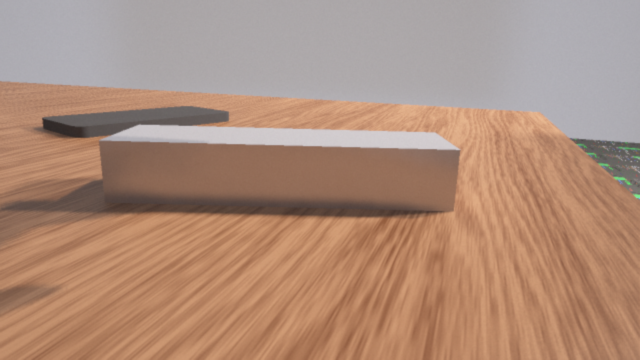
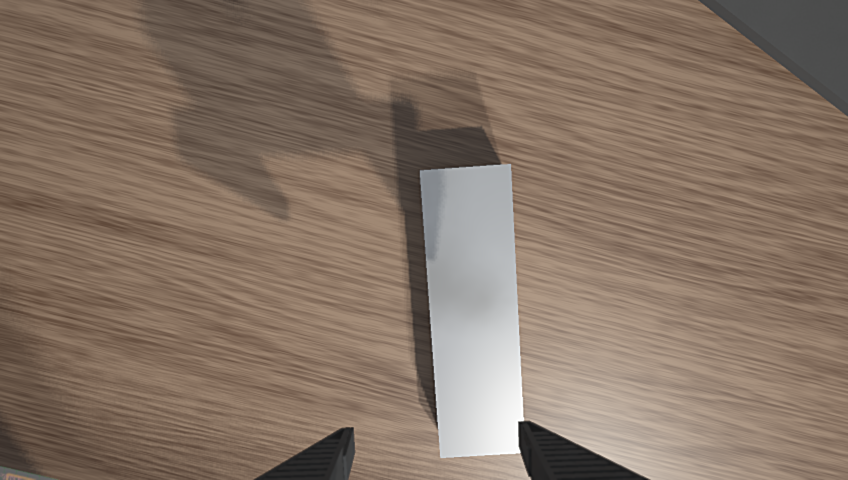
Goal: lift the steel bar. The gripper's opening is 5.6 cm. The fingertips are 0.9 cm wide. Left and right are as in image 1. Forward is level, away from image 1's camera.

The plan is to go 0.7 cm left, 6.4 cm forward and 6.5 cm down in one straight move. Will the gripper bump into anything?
No
